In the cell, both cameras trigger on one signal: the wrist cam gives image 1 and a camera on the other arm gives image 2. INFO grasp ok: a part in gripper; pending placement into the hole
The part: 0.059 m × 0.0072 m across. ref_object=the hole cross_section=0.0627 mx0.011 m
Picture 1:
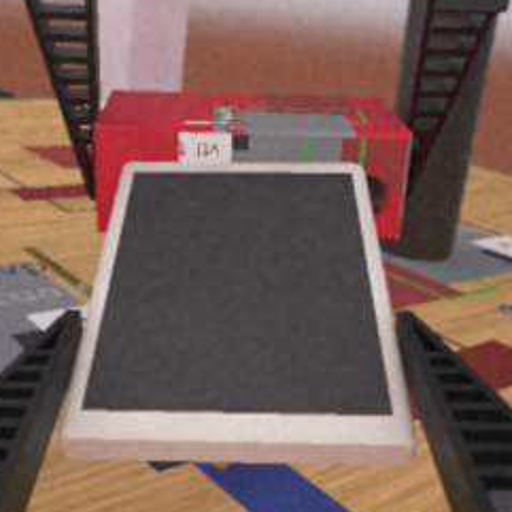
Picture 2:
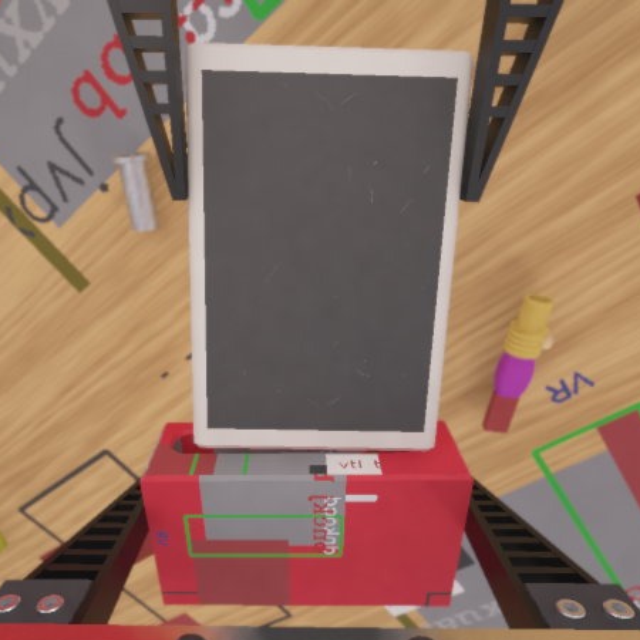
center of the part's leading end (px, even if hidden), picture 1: x=242, y=173
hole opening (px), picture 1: x=261, y=196
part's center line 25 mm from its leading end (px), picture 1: x=241, y=234
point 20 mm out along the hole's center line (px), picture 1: x=266, y=225
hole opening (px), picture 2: x=293, y=440
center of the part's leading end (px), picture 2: x=314, y=446
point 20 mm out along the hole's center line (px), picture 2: x=292, y=368
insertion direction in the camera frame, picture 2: [0.02, 0.86, 0.51]
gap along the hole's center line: 2.1 mm
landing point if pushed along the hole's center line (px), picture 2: x=314, y=453
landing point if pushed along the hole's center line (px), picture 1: x=242, y=171

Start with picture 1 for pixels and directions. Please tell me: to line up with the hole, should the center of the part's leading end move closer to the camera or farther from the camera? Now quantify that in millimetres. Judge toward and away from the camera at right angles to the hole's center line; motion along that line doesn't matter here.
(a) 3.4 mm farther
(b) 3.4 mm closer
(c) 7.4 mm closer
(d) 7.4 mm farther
d

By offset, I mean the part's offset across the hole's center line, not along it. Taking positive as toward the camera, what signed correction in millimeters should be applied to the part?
-7.4 mm

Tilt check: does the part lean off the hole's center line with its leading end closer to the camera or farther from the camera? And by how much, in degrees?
14.4 degrees closer

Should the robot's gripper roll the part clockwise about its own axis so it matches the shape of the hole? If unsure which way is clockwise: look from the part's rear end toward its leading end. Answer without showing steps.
yes

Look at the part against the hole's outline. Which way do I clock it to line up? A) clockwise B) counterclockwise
A

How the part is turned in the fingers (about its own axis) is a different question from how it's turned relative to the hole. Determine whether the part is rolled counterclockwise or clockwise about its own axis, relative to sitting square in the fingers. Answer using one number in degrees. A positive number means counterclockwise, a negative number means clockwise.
0.1

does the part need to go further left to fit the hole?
no

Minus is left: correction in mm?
3.8 mm

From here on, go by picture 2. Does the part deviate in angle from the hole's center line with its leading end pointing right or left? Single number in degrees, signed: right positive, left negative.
-2.1

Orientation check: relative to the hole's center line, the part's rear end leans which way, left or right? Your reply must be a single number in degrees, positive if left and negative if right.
-2.1
